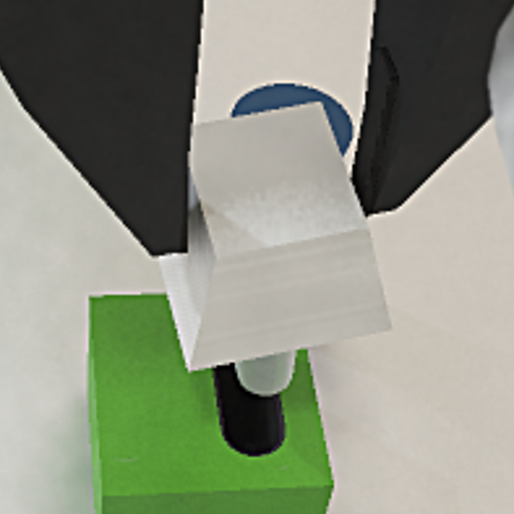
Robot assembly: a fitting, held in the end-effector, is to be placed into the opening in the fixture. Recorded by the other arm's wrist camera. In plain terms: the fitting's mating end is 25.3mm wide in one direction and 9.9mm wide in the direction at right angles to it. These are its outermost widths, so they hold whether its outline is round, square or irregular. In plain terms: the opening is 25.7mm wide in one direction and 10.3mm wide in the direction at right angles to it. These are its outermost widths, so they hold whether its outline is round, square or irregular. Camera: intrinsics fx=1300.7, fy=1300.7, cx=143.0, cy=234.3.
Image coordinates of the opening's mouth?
[247, 393]

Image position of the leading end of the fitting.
[253, 336]

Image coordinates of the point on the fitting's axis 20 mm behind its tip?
[259, 279]

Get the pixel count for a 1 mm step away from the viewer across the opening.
4.4

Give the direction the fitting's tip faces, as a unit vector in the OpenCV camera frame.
[0.02, 0.55, 0.84]

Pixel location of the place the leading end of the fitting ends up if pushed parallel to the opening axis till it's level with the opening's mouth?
[247, 368]

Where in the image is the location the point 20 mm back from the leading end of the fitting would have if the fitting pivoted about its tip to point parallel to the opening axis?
[265, 265]

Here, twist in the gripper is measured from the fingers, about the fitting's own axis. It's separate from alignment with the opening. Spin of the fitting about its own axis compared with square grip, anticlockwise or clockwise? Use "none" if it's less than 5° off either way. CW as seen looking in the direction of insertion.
none

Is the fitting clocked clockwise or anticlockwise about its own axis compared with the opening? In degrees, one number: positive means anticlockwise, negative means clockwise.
8.0

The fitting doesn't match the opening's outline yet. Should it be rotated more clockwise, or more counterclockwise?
It should be rotated more clockwise.

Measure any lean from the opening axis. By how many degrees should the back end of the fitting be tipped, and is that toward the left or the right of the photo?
1.8°, toward the right.

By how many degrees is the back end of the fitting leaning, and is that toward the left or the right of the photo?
1.8°, toward the left.

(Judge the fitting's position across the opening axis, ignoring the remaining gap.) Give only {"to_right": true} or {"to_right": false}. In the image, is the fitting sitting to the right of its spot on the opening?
{"to_right": false}

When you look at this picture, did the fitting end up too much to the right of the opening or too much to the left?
left

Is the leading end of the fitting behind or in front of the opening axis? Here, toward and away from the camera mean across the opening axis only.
Behind

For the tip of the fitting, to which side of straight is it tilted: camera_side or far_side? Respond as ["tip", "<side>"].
["tip", "far_side"]

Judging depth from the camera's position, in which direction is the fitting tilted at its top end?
Toward the camera's position

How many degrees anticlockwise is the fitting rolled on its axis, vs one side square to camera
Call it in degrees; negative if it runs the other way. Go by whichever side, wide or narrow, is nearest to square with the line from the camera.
20.4

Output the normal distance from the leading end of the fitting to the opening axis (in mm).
5.5
